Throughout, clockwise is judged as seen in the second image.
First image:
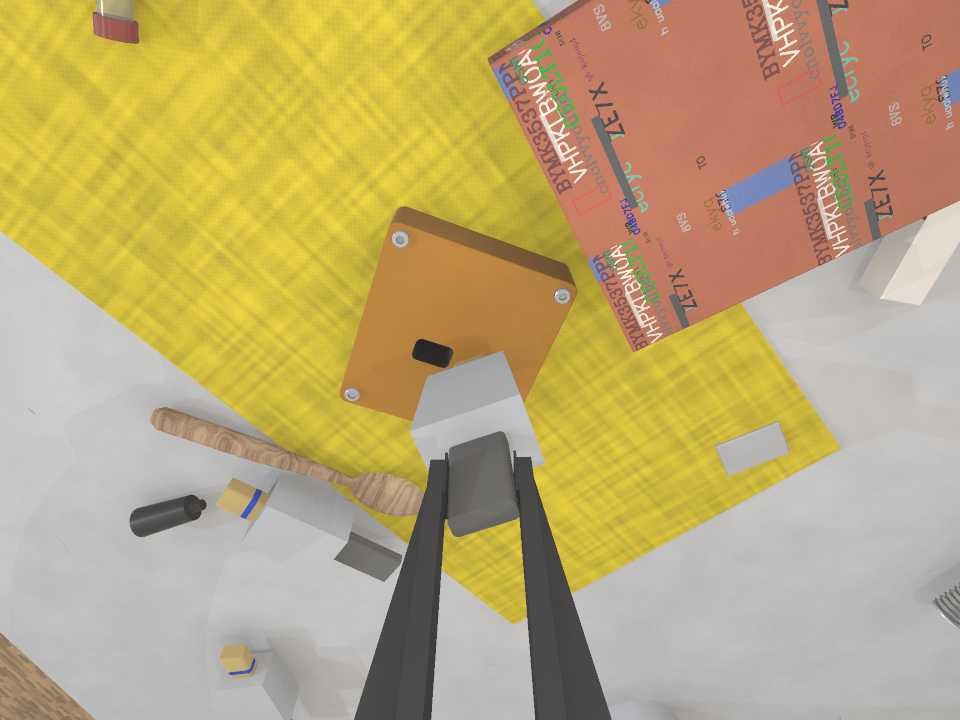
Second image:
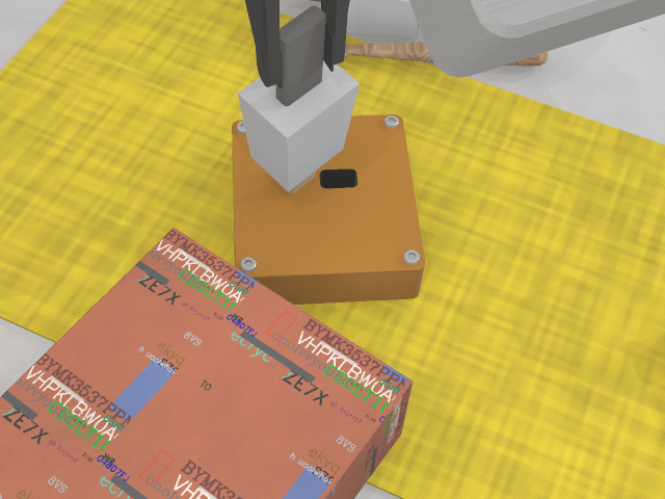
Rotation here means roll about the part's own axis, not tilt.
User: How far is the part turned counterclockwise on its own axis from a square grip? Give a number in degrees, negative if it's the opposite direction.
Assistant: 17
